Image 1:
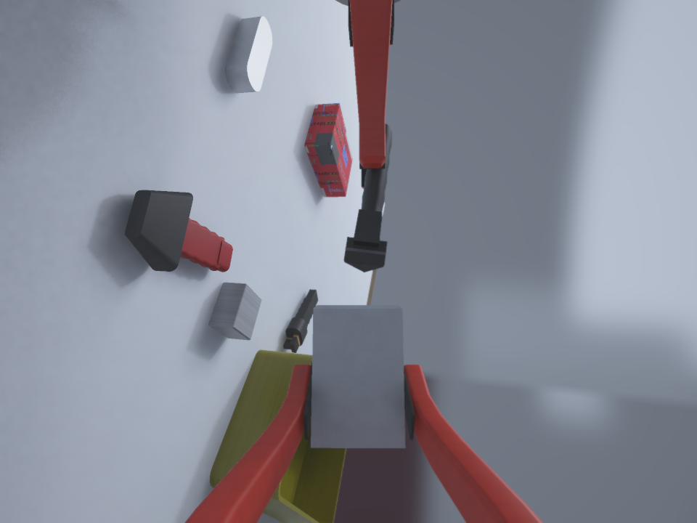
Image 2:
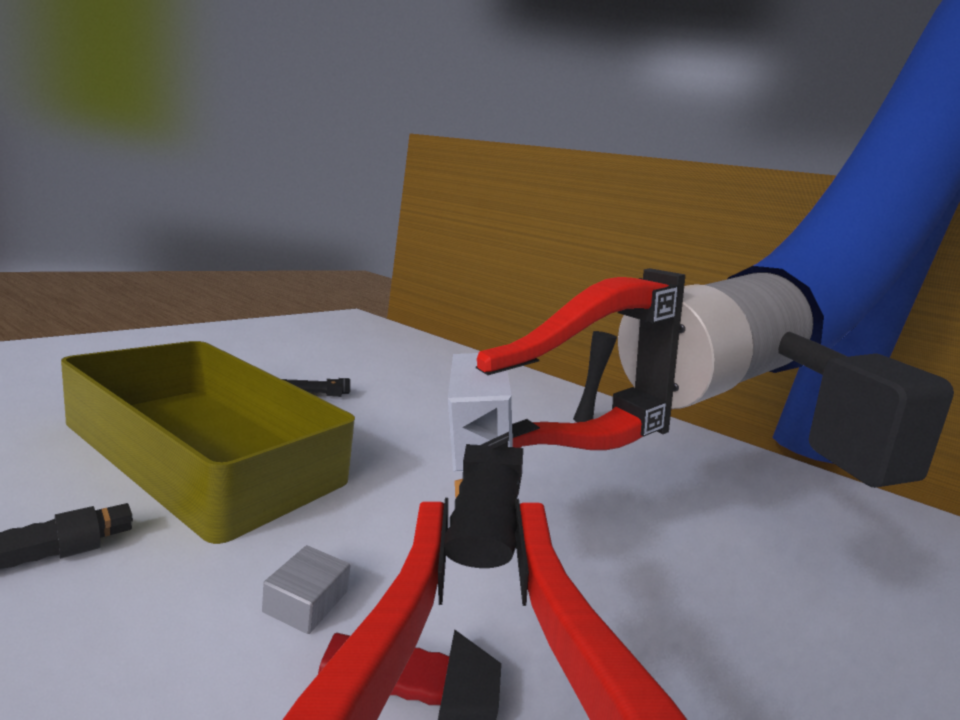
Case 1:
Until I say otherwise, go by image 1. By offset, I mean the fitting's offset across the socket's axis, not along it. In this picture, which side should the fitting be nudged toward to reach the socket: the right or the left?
It should be nudged toward the right.

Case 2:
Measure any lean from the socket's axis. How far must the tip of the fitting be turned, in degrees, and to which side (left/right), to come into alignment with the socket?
8 degrees, right

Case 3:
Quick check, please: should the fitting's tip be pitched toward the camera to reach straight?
No

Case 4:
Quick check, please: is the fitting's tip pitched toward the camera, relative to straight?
Yes

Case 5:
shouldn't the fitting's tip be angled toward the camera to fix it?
no

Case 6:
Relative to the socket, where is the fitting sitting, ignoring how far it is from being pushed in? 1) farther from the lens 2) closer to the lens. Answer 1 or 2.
2

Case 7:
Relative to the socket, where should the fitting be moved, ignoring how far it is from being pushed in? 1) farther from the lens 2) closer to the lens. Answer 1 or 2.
1

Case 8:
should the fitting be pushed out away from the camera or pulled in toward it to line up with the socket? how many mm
pushed out away from the camera, 3.4 mm
